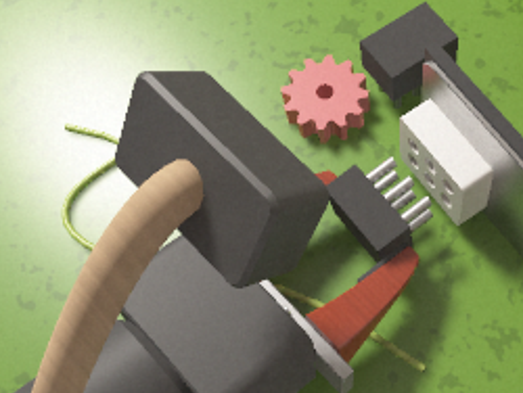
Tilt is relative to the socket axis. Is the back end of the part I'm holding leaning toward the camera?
No.
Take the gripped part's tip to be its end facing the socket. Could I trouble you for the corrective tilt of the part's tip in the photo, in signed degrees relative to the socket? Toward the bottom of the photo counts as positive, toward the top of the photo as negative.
+3.8°
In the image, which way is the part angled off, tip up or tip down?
Tip up
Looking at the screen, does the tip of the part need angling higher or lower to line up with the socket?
Lower
